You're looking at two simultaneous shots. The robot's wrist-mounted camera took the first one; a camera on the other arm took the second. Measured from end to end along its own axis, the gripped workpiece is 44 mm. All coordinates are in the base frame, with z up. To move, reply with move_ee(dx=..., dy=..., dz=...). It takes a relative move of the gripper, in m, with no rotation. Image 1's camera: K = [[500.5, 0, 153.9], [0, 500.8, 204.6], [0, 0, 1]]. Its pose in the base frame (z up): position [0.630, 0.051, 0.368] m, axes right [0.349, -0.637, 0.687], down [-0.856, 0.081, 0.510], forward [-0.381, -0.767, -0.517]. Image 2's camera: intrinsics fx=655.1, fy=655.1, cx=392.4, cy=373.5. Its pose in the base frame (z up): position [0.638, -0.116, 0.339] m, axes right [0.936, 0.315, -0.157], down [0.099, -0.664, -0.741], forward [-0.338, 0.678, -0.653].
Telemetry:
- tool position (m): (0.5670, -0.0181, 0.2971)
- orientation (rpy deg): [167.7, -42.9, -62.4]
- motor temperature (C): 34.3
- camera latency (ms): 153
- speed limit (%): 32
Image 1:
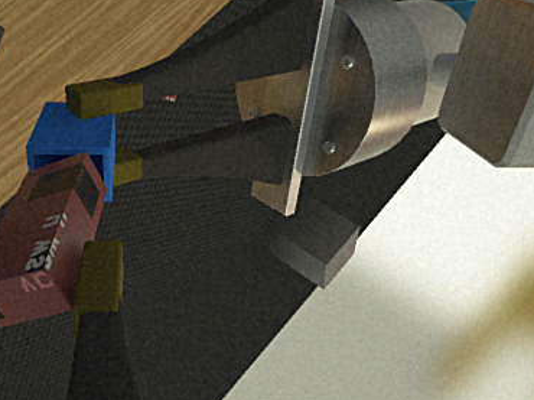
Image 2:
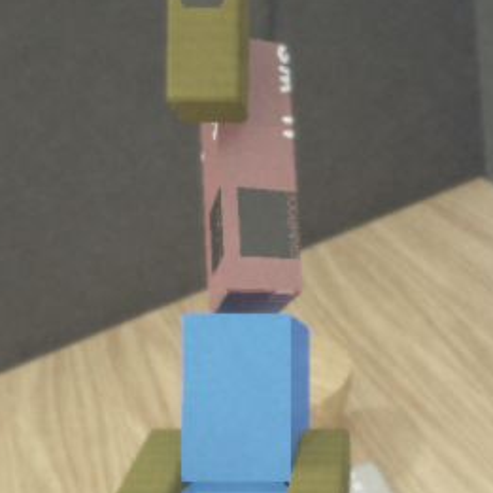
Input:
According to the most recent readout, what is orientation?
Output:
[167.7, -42.9, -62.4]
